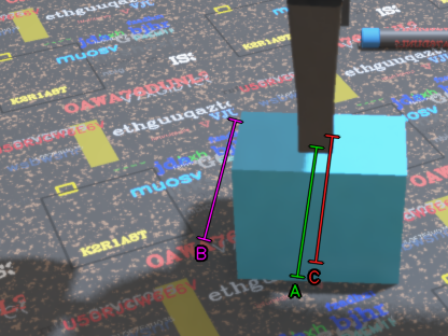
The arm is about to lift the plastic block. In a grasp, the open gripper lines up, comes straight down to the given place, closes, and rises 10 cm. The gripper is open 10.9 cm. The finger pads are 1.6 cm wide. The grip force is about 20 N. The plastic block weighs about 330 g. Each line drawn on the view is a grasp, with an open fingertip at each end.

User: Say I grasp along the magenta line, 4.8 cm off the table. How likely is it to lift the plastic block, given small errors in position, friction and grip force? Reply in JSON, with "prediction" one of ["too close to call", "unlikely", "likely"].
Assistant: {"prediction": "unlikely"}
